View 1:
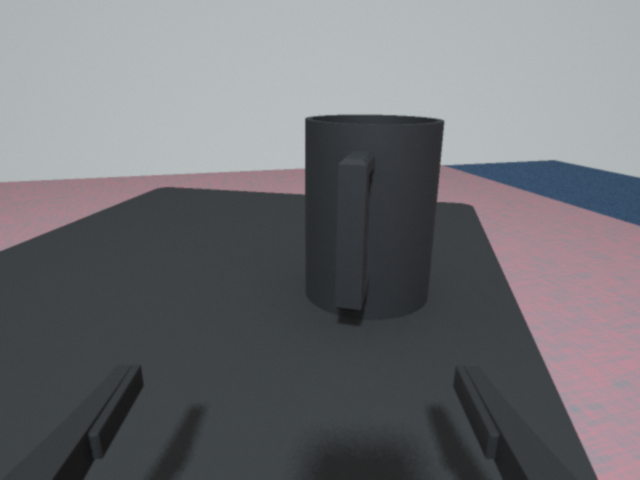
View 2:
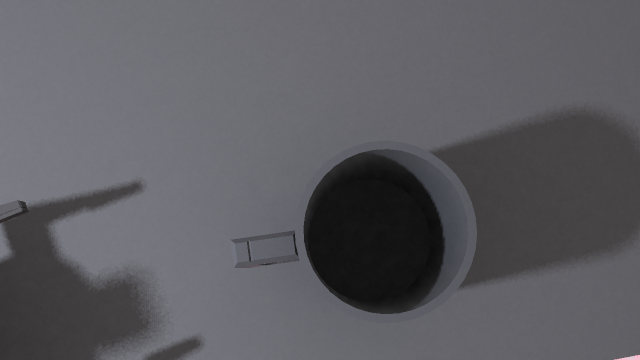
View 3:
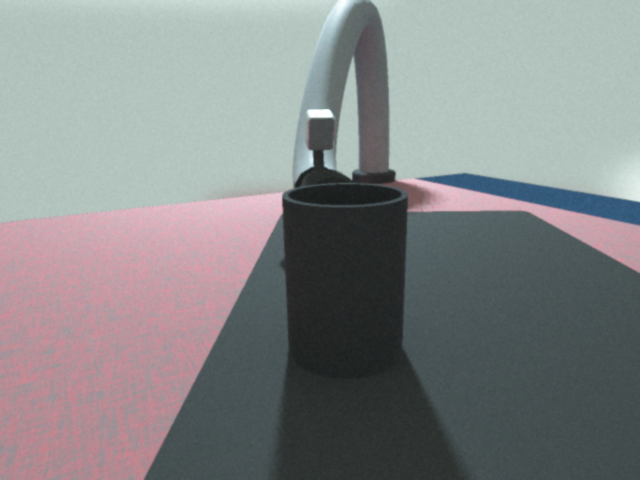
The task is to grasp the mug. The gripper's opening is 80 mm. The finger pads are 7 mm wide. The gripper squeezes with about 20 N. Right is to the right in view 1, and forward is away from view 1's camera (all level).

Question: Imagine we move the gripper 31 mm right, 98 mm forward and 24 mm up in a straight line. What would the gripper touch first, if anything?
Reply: Nothing
